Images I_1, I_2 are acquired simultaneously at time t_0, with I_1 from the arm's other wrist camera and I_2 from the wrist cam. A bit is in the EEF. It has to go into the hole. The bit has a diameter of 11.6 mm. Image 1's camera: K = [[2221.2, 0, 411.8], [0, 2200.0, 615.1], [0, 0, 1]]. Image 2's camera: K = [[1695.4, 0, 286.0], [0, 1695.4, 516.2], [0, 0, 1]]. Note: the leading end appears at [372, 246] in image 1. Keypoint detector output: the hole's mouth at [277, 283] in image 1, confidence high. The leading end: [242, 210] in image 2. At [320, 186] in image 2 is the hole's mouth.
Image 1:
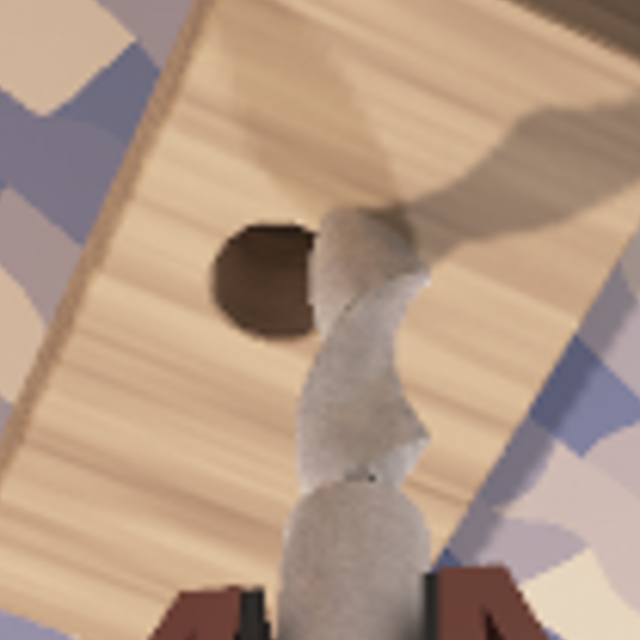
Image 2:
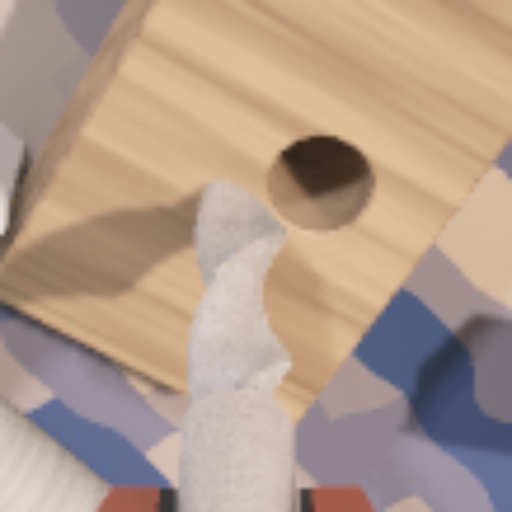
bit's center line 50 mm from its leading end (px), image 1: [357, 538]
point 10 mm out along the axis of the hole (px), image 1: [272, 333]
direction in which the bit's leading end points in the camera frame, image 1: [0.01, -0.60, 0.80]
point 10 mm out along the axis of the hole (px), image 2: [322, 223]
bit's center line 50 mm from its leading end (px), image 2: [237, 433]
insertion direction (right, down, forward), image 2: [-0.01, -0.60, 0.80]
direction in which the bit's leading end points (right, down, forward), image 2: [-0.01, -0.60, 0.80]
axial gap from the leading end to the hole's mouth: 0.2 mm
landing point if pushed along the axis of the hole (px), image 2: [242, 210]
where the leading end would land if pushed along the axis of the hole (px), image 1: [372, 245]

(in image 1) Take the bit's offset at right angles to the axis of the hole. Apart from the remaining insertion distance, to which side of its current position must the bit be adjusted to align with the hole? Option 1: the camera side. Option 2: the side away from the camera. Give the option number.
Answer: 2

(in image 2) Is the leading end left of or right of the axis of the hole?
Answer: left

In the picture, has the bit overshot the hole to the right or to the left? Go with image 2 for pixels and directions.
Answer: It has overshot to the left.
